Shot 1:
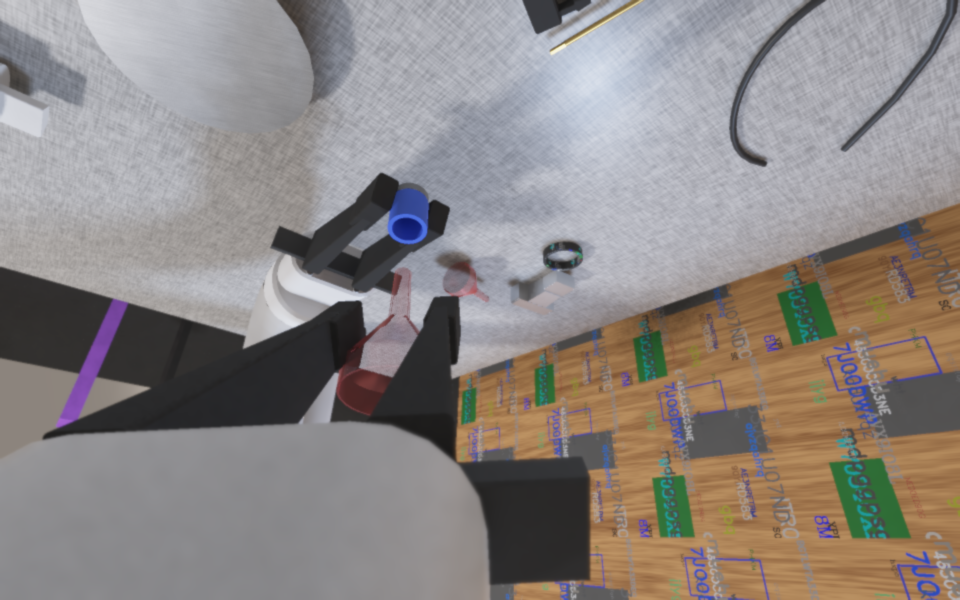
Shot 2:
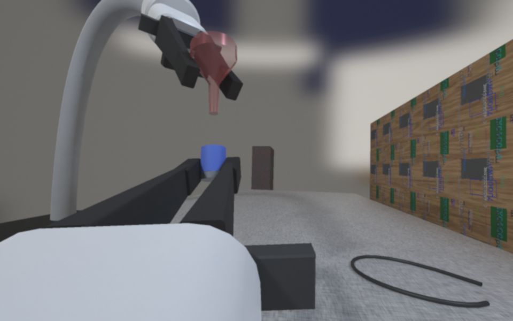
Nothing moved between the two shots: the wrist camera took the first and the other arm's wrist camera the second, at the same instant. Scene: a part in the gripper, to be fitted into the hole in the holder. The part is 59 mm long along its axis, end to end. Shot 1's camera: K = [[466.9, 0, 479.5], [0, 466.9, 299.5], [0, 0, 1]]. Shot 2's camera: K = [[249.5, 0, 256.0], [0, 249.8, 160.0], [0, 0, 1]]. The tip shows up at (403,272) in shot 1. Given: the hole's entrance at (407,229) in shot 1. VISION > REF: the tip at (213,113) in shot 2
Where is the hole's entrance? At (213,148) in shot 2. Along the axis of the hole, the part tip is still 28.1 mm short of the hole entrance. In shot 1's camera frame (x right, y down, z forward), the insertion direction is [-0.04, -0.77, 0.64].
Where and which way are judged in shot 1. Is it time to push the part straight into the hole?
Yes. It's lined up and straight, so guide it straight in.
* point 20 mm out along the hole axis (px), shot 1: (404,259)
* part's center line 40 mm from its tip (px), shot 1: (396,349)
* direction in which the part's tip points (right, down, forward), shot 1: [-0.04, -0.77, 0.64]
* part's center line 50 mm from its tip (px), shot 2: (213,57)
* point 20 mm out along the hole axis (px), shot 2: (213,123)
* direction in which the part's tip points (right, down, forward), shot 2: [0.04, 0.97, -0.24]
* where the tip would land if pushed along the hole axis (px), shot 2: (213,148)
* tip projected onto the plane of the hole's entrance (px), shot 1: (407,229)
